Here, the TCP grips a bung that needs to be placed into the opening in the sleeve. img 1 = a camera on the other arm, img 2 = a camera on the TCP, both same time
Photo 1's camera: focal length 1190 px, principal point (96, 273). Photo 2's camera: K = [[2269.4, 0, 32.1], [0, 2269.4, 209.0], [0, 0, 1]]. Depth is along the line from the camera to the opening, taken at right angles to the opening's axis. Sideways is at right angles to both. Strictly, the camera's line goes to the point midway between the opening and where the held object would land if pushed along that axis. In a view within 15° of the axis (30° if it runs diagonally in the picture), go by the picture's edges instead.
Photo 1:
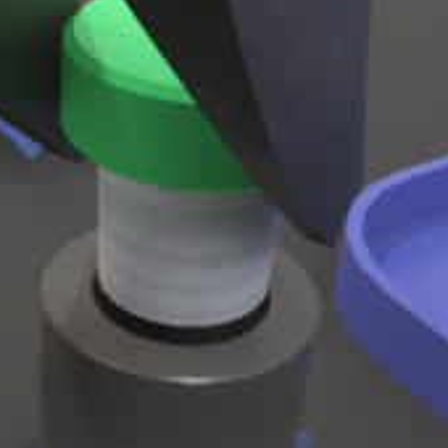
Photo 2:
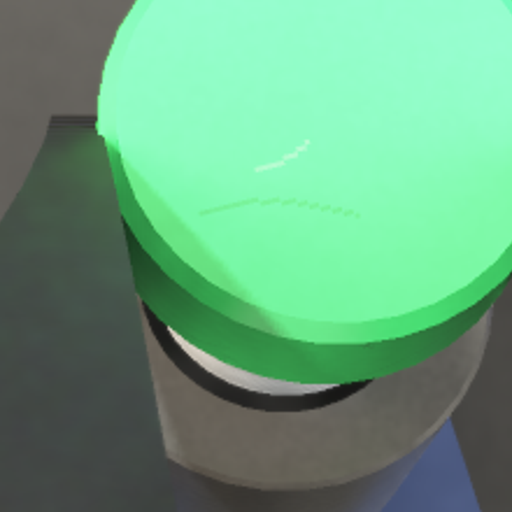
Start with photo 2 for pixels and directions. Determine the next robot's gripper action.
It's lined up and straight, so guide it straight in.
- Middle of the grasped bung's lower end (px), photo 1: (183, 274)
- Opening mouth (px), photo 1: (180, 289)
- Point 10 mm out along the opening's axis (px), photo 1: (188, 213)
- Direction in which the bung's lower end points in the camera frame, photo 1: [-0.04, 0.82, 0.57]
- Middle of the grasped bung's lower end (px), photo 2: (282, 267)
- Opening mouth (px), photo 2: (278, 276)
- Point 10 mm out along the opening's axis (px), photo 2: (294, 231)
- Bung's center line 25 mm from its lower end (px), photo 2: (324, 137)
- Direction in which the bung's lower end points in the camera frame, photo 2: [0.00, 0.34, 0.94]
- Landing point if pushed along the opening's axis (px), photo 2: (278, 276)
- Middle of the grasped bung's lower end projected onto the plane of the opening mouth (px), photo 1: (181, 289)
